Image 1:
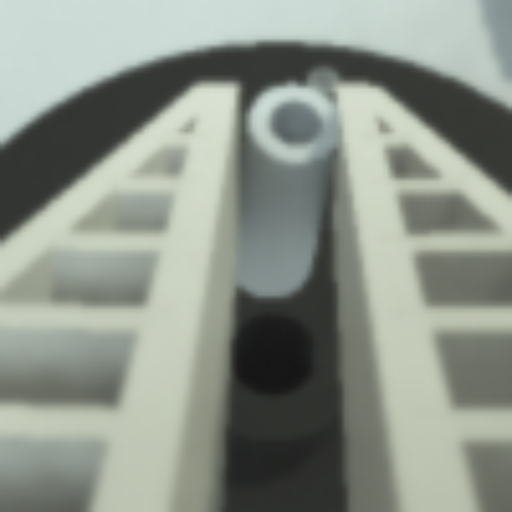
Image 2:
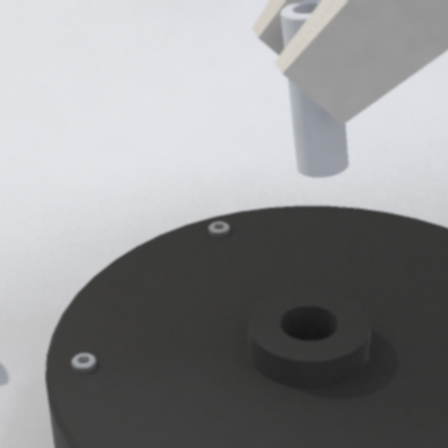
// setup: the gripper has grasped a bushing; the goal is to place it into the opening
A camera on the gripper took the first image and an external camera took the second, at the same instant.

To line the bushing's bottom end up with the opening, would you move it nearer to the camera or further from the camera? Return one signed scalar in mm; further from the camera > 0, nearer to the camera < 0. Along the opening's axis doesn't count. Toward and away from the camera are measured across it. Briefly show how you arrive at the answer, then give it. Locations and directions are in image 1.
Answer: Image 1: lower end at [268, 260], opening at [273, 354]
Image 2: lower end at [322, 165], opening at [309, 323]
Let g be the gap along the axis, d the offset away from image 1's camera, and s the offset to the right in image 1
s ≈ -0.9 mm
In image 1 it looks 10.4 mm out along the axis: 0.33 g + 0.94 d + 0.01 s = 10.4
In image 2 it looks 27.8 mm out along the axis: 0.8 g - 0.18 d + 0.57 s = 27.8
Solving: g = 35.1 mm, d = -1.3 mm
Final answer: 1.3
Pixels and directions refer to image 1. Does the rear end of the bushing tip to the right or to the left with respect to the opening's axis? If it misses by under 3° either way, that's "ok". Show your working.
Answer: Lower end at [268, 260]
20 mm back along its center line: [286, 169]
If it were straight, that would be at [270, 184]
The difference has a component of 15.4 px to the right
At about 9.96 px/mm, that's 15.4 / 9.96 = 1.5 mm
Its rear end leans asin(1.5 / 20) = 4° that way, so its lower end points to the left
Final answer: right
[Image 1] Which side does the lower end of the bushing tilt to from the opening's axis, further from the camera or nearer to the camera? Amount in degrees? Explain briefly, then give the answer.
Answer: Lower end at [268, 260]
20 mm back along its center line: [286, 169]
If it were straight, that would be at [270, 184]
The difference has a component of 16.7 px further from the camera
At about 8.93 px/mm, that's 16.7 / 8.93 = 1.9 mm
Its rear end leans asin(1.9 / 20) = 5° that way, so its lower end points nearer to the camera
Final answer: nearer, 5°
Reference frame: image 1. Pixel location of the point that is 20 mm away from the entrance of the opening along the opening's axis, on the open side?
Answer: [275, 298]
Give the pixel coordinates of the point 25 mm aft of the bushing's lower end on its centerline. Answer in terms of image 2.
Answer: [310, 30]
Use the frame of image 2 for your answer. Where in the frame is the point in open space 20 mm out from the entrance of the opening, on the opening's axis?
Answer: [311, 236]
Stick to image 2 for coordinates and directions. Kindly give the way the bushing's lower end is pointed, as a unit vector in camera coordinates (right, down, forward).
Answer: [0.12, 0.85, 0.52]
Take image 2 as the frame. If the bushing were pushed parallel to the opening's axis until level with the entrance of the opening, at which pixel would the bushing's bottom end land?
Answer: [317, 324]
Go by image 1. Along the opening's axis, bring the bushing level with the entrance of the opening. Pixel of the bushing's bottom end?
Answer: [266, 364]
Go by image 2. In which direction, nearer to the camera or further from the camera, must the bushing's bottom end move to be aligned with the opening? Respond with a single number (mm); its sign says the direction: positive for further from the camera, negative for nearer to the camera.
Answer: 0.4
